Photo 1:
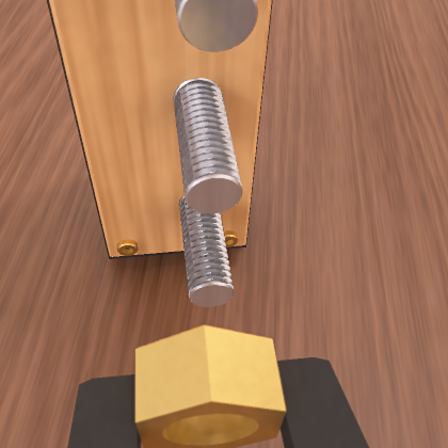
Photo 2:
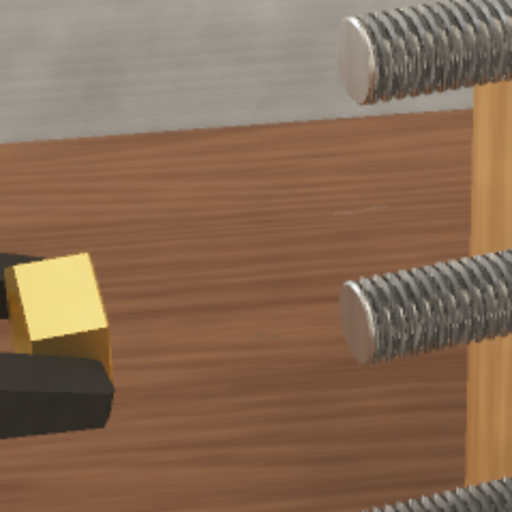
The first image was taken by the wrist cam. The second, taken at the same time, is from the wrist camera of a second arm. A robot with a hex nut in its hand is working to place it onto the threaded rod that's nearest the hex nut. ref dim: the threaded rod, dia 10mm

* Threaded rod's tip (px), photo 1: x=214, y=196
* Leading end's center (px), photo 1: x=203, y=358
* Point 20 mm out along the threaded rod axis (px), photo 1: x=231, y=303
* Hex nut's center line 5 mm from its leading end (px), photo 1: x=207, y=399
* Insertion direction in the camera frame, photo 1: [-0.09, -0.75, 0.66]
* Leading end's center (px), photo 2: x=95, y=325
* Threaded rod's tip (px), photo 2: x=354, y=323
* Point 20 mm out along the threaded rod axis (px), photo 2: x=186, y=358
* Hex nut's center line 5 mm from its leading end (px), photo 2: x=51, y=333
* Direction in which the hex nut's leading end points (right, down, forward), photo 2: [0.97, -0.14, 0.21]
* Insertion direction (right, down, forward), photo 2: [0.96, -0.15, 0.23]
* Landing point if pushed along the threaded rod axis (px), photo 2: x=337, y=277
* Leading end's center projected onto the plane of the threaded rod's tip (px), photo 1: x=184, y=185

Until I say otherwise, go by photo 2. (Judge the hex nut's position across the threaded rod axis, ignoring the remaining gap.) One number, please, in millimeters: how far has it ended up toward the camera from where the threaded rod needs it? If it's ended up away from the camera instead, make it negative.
-2 mm

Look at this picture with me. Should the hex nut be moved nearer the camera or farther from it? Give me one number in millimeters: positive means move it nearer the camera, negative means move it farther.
+2 mm

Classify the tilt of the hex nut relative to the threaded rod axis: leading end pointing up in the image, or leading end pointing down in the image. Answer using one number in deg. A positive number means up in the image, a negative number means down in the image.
-1

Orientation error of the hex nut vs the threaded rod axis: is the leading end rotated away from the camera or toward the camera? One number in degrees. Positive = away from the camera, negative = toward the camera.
-1
